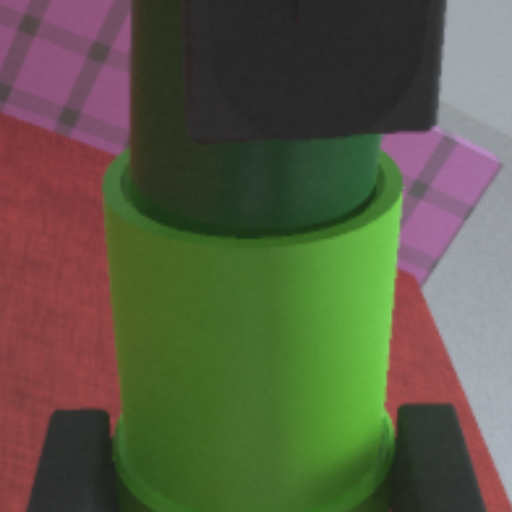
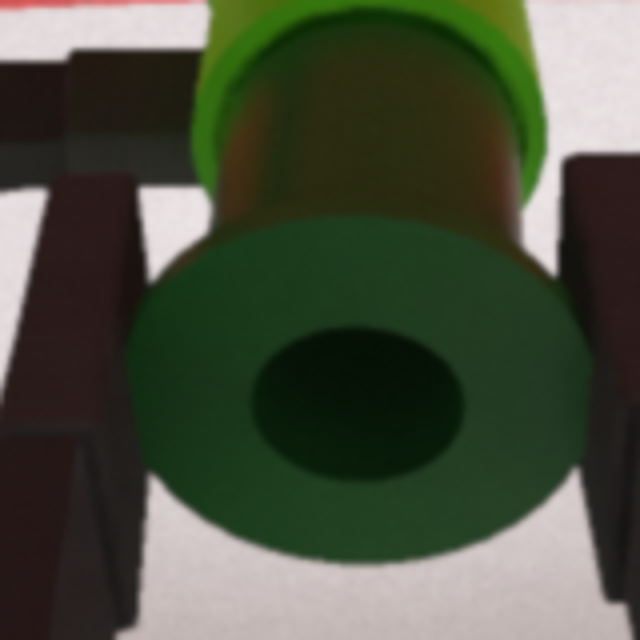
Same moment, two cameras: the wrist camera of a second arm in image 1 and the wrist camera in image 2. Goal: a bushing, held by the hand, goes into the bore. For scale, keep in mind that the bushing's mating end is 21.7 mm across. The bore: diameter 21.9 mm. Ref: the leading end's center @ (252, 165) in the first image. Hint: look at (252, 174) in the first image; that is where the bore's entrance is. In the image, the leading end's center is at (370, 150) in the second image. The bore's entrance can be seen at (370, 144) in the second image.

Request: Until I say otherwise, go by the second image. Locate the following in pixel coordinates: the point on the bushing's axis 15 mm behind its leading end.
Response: (363, 279)

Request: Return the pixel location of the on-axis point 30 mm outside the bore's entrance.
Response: (378, 411)

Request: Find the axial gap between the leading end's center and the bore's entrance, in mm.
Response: 0.9

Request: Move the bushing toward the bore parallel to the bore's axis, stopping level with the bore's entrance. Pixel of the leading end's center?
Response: (370, 144)

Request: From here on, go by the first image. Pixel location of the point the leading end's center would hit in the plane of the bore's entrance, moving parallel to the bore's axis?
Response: (252, 174)

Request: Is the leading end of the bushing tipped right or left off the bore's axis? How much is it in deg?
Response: 3 deg left

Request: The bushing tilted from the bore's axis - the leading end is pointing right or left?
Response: Left

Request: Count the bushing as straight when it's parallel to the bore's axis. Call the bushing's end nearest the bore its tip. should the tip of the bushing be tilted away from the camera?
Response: no

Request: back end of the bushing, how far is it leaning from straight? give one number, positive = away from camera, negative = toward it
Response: -2°

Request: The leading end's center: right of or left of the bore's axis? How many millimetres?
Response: 0.0 mm

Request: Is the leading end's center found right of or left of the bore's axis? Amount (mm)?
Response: 0.0 mm
